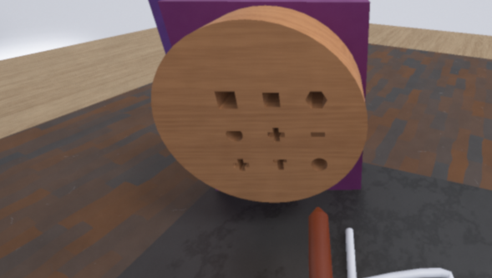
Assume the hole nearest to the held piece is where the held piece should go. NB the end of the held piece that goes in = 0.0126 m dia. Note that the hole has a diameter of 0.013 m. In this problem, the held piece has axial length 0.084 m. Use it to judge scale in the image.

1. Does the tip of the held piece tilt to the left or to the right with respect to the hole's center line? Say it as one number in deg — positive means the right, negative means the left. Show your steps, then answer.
Tip at (317, 208)
30 mm back along its center line: (319, 251)
If it were straight, that would be at (314, 249)
The difference has a component of 5.4 px to the right
At about 1.75 px/mm, that's 5.4 / 1.75 = 3.1 mm
Its rear end leans asin(3.1 / 30) = 6° that way, so its tip points to the left
Answer: -6
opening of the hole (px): (319, 164)
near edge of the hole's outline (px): (319, 158)
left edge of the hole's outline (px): (311, 164)
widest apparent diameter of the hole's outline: 16 px
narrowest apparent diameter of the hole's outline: 13 px
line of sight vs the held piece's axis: 51°
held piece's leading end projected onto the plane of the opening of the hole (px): (321, 167)
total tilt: 6°
